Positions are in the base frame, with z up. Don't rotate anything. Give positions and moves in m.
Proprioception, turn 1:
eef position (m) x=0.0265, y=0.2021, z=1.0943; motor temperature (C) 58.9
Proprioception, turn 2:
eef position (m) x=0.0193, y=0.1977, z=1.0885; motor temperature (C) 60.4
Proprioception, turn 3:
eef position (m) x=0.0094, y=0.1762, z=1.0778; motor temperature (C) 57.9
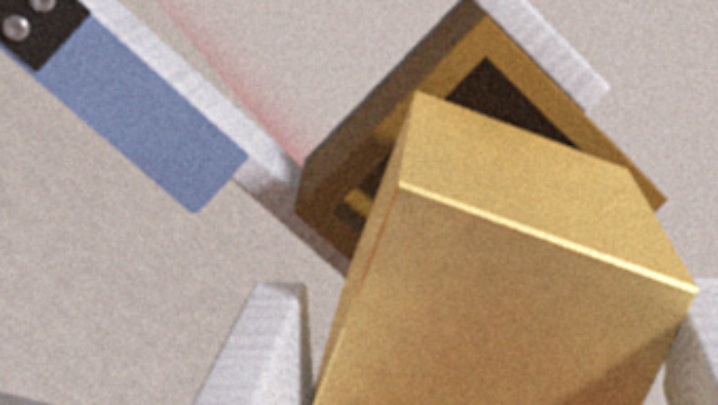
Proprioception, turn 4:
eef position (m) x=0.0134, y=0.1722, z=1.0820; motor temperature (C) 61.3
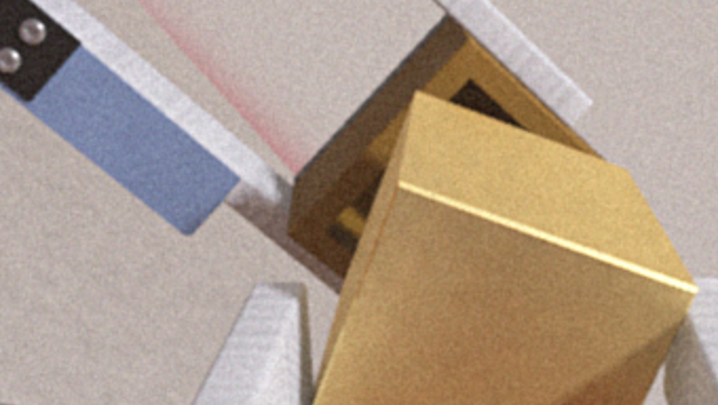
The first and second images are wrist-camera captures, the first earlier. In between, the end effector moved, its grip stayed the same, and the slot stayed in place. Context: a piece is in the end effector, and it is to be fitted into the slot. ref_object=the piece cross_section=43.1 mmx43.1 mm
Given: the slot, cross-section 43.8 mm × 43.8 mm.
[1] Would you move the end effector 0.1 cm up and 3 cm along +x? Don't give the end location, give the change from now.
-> x=0.0300, y=0.0000, z=0.0010
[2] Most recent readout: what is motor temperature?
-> 61.3 C
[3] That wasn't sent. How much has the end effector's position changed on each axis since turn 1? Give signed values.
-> x=-0.0131, y=-0.0299, z=-0.0123
